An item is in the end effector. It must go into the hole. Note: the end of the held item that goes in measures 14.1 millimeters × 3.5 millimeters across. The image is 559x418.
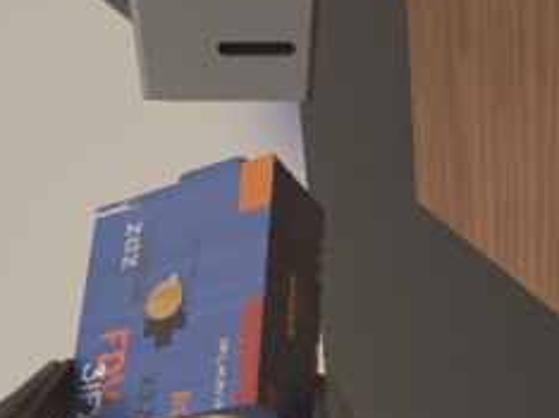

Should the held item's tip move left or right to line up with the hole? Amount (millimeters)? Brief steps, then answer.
Tip at [214, 170], hole at [256, 49]
Gap along the axis ≈ 28.2 mm
Pushed straight in, it lands at [216, 44]
Its miss has a component of 39.8 px left
Scale that way ≈ 5.45 px/mm
Offset = 39.8 / 5.45 = 7.3 mm
Answer: right, 7.3 mm
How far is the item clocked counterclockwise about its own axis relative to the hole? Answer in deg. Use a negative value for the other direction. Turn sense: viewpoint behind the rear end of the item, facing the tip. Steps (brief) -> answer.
Across its tip, its midline runs from [182, 180] to [246, 160]
Matched to the hole, that would run from [175, 168] to [252, 172]
So it's rolled about 31° counterclockwise
Answer: +31
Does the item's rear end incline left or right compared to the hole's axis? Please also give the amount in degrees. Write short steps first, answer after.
Tip at [214, 170]
30 mm back along its center line: [198, 323]
If it were straight, that would be at [210, 323]
The difference has a component of 11.8 px left
At about 6.26 px/mm, that's 11.8 / 6.26 = 1.9 mm
Its rear end leans asin(1.9 / 30) = 4° that way, so its tip points right
Answer: left, 4 degrees
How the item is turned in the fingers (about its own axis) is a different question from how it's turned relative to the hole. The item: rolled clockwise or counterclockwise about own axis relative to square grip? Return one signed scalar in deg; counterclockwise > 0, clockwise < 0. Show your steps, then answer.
Across its tip, its midline runs from [182, 180] to [246, 160]
Square in the fingers, that would run from [175, 168] to [252, 172]
So it's rolled about 31° counterclockwise
Answer: +31
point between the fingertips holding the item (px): [194, 389]
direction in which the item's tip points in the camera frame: [0.06, -0.90, 0.43]
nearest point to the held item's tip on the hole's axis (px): [256, 174]
